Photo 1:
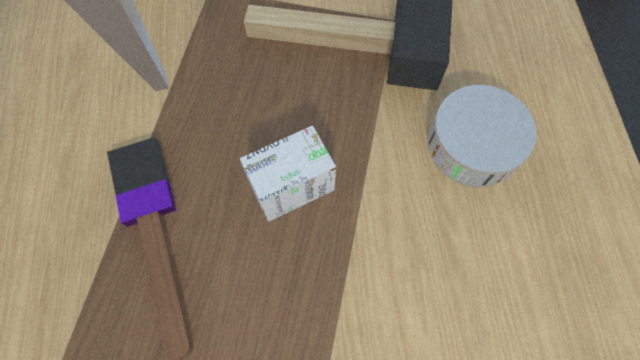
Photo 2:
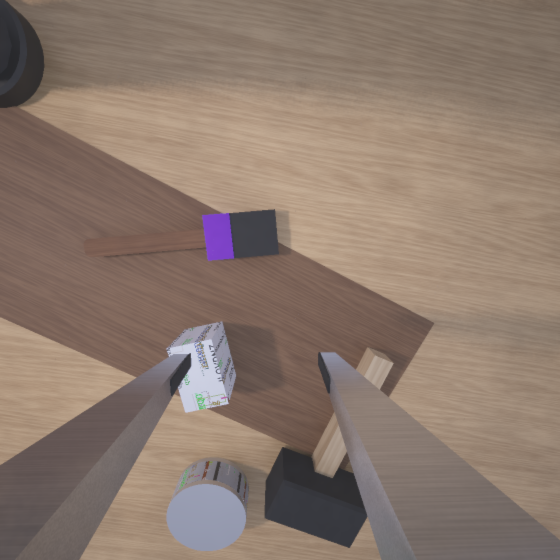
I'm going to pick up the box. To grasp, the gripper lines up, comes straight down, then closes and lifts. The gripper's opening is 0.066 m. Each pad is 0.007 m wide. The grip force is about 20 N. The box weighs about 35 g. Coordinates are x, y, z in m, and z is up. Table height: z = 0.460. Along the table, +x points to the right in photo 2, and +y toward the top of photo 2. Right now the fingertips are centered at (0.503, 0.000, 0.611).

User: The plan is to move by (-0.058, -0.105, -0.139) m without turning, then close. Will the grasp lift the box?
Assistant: No.

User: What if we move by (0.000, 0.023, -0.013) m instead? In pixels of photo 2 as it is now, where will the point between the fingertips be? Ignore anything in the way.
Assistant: (256, 309)

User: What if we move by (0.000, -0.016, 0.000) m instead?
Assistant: (255, 386)
